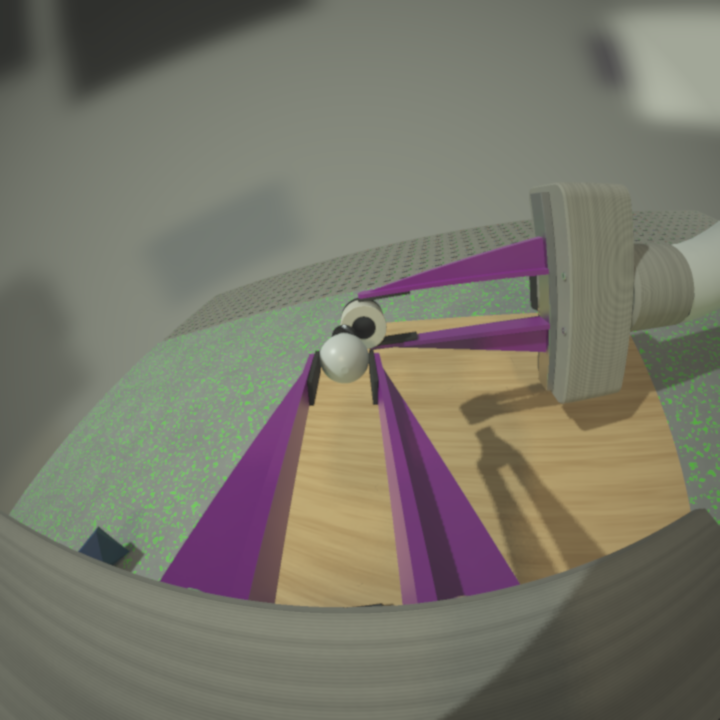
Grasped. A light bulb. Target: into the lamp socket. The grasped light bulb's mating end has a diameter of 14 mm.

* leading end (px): [343, 335]
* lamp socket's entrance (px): [363, 328]
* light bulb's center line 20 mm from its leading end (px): [344, 350]
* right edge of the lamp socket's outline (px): [375, 327]
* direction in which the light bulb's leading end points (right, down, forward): [-0.04, -0.44, 0.89]
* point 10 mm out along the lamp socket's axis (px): [364, 333]
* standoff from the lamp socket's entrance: 13.4 mm
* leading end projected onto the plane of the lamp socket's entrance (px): [344, 328]
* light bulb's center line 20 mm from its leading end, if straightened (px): [343, 348]
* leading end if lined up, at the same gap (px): [364, 335]
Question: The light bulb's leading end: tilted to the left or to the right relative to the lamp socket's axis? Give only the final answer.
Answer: left
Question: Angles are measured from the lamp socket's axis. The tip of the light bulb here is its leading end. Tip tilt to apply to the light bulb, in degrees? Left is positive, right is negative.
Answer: -1.6°
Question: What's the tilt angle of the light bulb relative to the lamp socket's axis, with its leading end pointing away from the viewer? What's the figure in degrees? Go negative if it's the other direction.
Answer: -3.0
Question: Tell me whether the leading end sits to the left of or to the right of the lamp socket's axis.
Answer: left
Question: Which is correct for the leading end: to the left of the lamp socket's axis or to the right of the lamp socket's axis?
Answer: left
